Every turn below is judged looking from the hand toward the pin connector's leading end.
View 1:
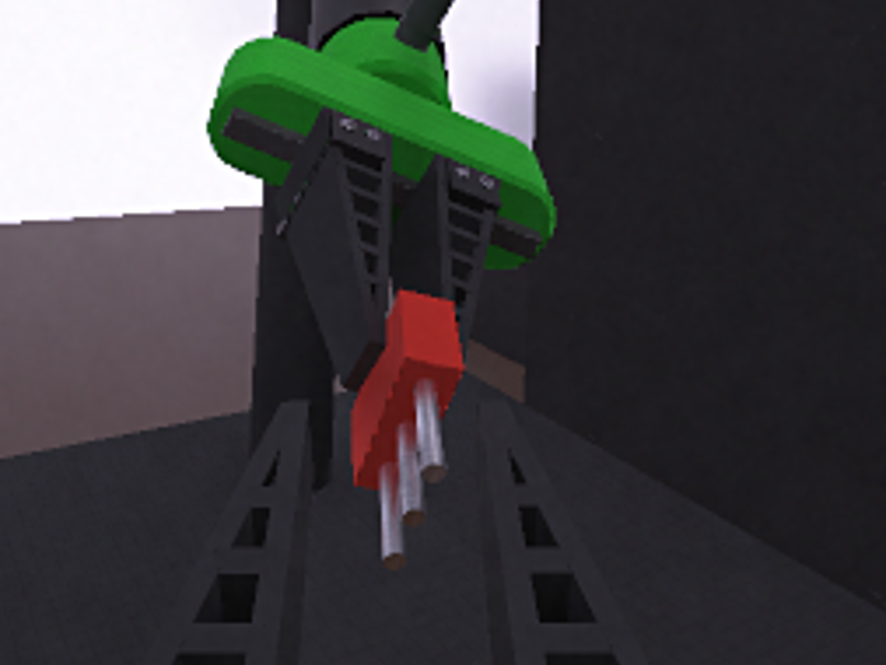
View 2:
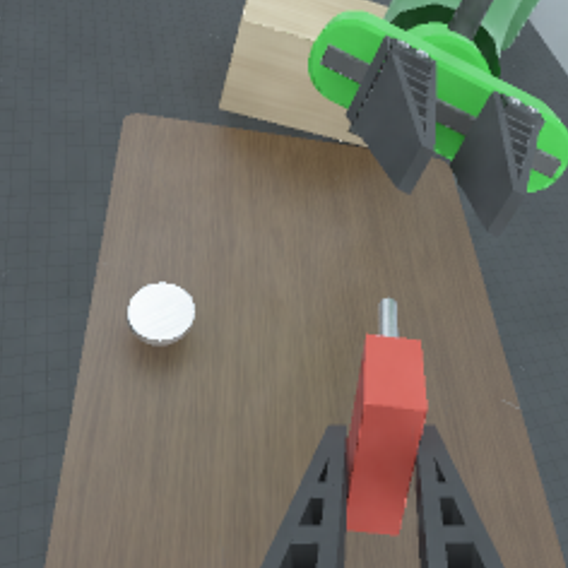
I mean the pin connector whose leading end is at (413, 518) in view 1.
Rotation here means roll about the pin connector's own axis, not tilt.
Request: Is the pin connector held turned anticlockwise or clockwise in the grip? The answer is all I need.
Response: clockwise

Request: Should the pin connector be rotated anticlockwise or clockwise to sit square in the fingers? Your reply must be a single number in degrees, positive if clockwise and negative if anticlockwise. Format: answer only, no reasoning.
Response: -9

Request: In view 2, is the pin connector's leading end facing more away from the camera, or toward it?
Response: away
